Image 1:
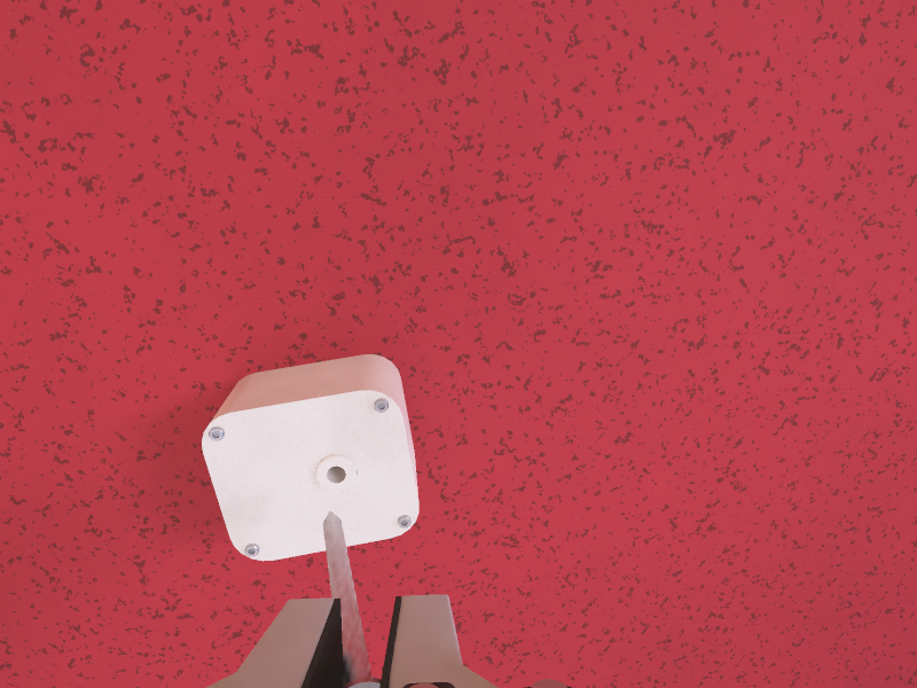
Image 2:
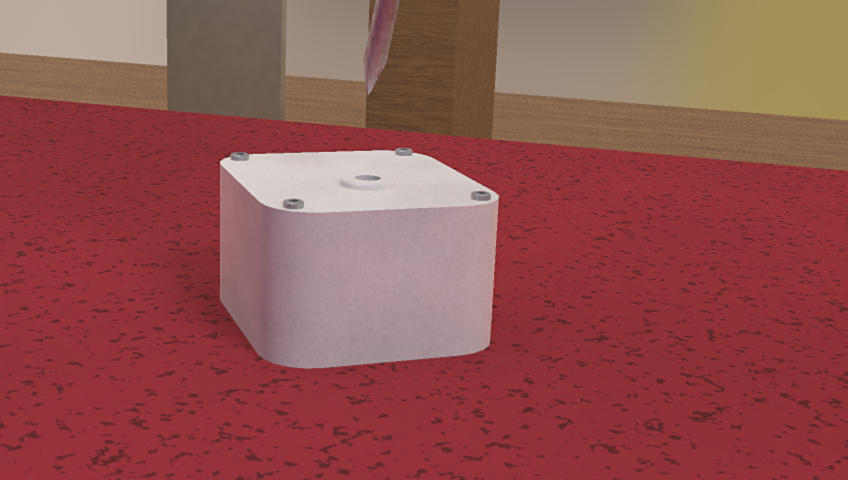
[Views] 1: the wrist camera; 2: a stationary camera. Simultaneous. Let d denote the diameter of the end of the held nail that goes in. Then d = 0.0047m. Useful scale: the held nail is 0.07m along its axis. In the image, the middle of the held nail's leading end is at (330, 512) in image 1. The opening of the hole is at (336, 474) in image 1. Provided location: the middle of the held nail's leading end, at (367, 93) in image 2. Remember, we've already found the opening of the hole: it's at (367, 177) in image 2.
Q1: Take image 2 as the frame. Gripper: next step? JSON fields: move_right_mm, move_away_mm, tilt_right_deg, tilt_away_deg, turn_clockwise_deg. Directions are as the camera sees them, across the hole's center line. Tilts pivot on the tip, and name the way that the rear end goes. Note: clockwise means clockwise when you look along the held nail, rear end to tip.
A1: {"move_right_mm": 0.6, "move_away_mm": 0.1, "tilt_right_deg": -10, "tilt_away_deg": 8, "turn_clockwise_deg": 0}
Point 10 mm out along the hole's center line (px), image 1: (333, 493)
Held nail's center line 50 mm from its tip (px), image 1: (349, 630)
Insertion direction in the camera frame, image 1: [-0.11, -0.30, 0.95]
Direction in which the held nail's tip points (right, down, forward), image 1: [-0.28, -0.16, 0.95]
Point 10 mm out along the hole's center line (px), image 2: (369, 131)
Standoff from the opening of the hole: 18.2 mm
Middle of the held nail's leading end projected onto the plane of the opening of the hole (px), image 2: (365, 177)
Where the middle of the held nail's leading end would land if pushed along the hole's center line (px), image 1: (336, 476)
